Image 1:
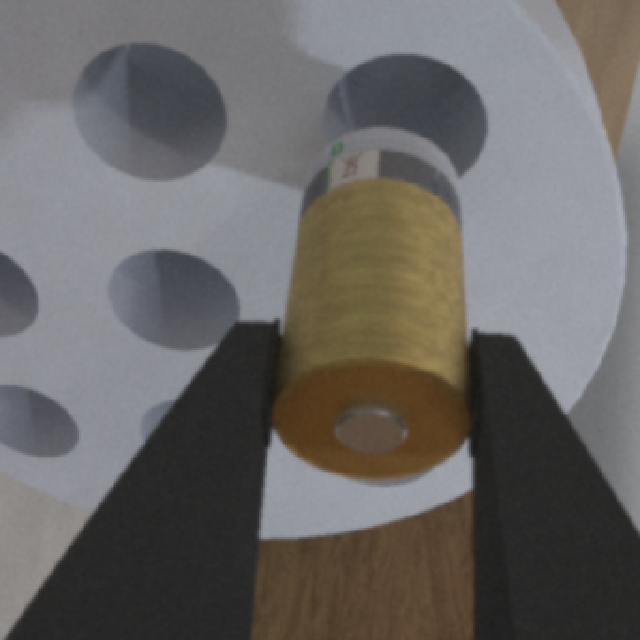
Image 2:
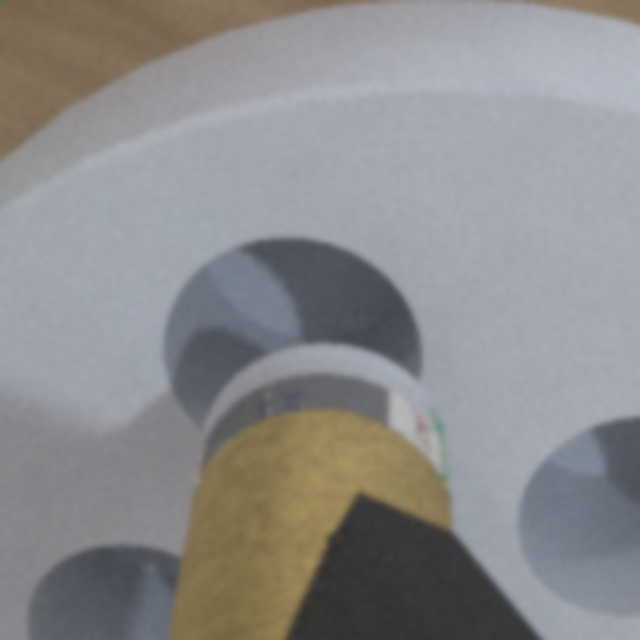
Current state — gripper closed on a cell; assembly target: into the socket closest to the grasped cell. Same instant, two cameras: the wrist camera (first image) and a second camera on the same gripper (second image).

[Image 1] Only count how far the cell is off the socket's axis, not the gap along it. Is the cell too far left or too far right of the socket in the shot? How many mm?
Left, 3.0 mm
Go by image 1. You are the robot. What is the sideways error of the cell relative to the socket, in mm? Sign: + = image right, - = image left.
-3.0 mm
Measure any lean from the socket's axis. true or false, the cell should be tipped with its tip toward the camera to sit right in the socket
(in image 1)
false
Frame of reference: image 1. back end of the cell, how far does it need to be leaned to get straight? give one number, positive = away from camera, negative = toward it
-2°
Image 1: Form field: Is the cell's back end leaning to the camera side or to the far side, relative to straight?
The back end leans 2° to the far side.
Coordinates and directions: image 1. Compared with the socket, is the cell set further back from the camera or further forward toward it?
Further back
